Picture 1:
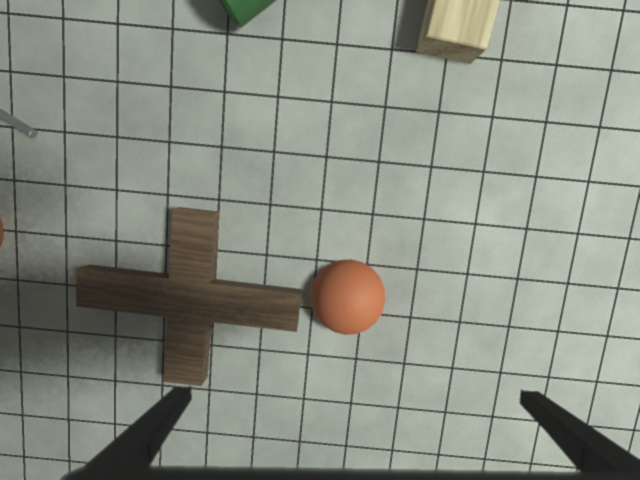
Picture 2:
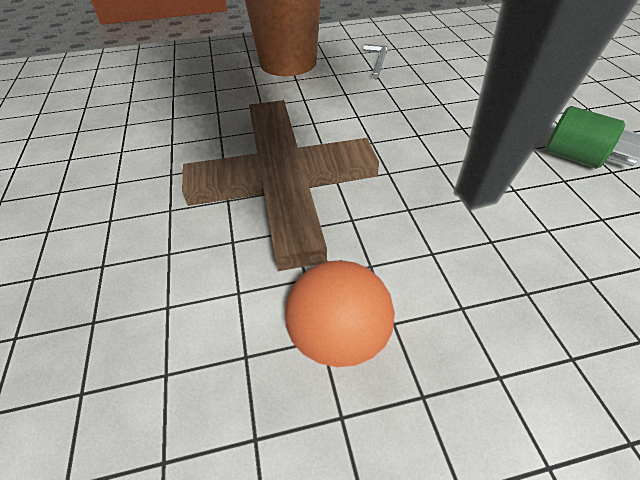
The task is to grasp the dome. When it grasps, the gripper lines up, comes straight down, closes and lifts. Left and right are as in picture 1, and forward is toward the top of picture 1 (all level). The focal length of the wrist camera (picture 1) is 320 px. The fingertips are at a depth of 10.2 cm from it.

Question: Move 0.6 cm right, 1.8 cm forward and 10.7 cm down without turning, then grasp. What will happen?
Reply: It slips out as the fingers close.

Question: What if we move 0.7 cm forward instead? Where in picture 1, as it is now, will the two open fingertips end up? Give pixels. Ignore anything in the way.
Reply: [190, 372] and [521, 375]

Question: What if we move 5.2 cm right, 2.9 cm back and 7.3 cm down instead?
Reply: [341, 362] and [529, 364]
